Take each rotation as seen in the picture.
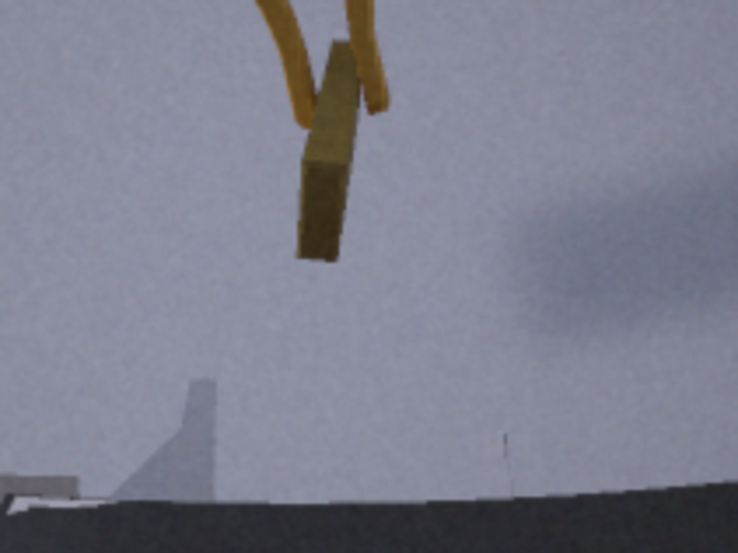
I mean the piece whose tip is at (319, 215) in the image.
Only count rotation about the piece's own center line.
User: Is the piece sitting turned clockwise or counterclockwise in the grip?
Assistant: clockwise
